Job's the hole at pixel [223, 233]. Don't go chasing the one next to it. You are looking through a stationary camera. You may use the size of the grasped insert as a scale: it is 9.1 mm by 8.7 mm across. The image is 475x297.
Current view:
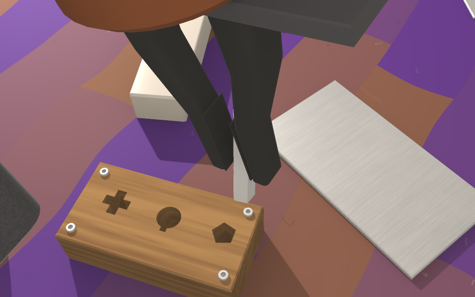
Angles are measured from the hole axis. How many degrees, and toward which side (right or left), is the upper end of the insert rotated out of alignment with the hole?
3° to the right
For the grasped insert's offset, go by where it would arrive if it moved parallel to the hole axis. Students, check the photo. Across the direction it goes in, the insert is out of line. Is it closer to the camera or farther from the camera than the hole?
Farther
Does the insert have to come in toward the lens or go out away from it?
in
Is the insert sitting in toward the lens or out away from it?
out
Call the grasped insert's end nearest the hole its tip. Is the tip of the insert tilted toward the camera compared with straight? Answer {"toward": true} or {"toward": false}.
{"toward": true}
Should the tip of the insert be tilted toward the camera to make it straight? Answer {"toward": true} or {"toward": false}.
{"toward": false}
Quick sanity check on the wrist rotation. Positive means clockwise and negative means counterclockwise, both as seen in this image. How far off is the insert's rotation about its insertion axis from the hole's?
14°
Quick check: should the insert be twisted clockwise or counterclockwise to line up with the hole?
counterclockwise
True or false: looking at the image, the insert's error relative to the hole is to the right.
True
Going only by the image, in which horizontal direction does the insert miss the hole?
Rightward
